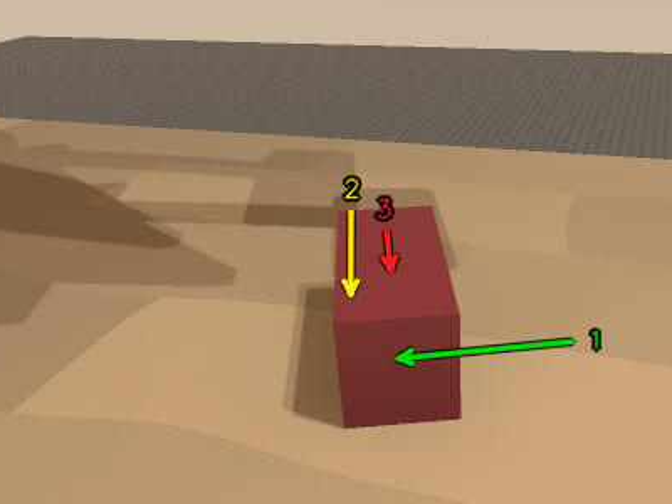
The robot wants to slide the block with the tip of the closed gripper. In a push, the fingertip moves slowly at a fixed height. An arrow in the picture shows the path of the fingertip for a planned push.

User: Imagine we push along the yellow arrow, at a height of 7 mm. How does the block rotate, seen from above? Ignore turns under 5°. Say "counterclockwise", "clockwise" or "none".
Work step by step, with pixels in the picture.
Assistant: The push goes from (351, 211) to (350, 294).
In the picture, it goes mostly down.
The center of mass is at (393, 304). Projected to the push's height, it's at (394, 325).
The push's line passes left of the center of mass.
Pushing down, left of the center of mass, turns it counterclockwise.
Answer: counterclockwise
